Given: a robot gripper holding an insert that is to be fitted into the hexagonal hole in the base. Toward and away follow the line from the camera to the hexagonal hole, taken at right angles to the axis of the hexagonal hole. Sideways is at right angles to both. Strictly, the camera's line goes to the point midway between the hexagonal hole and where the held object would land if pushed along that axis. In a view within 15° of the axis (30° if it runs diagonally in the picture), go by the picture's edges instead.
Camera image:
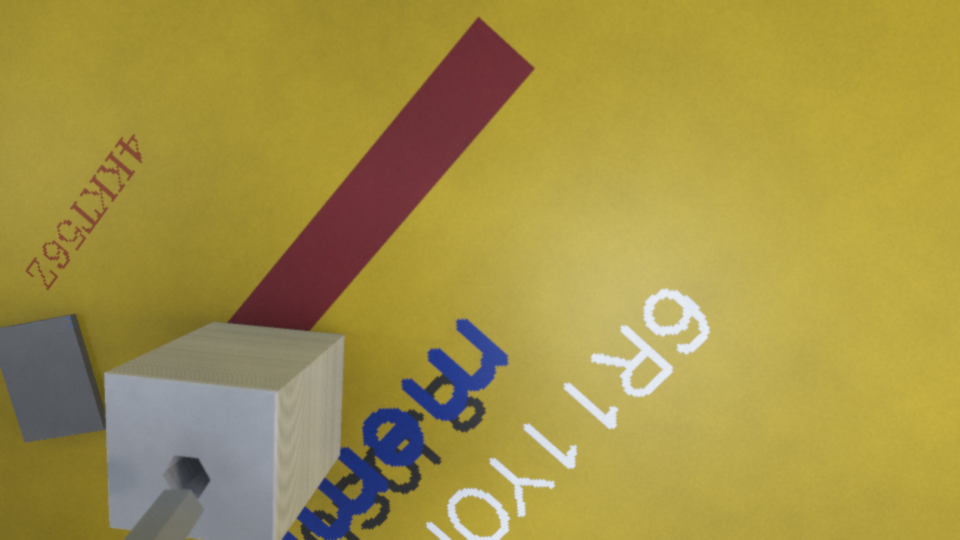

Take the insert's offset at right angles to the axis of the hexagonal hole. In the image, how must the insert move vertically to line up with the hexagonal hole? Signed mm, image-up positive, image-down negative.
+3.5 mm

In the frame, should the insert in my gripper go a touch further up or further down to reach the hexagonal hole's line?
up

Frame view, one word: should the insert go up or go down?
up

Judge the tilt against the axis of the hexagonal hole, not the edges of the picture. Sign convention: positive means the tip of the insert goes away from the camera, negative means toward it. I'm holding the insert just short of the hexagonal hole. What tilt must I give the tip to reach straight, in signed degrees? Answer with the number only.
-8

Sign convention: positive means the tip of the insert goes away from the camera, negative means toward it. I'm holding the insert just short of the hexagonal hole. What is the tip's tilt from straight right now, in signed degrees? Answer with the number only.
8

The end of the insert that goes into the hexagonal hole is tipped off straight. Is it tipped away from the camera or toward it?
away

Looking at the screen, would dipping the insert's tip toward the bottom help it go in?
Yes

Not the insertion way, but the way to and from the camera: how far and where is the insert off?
1.5 mm too close to the camera
